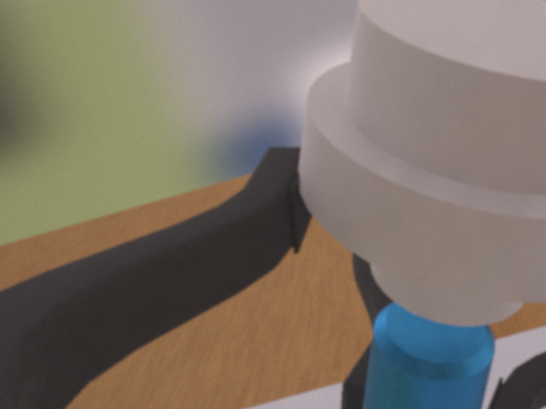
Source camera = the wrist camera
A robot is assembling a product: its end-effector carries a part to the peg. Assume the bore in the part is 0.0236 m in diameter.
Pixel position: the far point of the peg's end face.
x=441, y=295
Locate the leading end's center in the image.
x=448, y=271
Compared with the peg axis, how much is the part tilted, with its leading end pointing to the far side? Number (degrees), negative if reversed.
1
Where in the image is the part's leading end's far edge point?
x=456, y=229
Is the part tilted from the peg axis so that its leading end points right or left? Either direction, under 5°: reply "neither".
neither
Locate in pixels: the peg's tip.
x=436, y=326
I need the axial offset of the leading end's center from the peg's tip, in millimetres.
14.0 mm
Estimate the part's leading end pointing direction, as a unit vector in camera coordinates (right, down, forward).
[-0.17, 0.89, 0.42]
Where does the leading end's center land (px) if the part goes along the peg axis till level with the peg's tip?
x=437, y=335
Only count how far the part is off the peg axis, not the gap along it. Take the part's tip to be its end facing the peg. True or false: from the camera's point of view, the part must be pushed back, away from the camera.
True
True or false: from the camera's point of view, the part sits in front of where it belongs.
True
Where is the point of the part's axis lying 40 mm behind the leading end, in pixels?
x=500, y=55
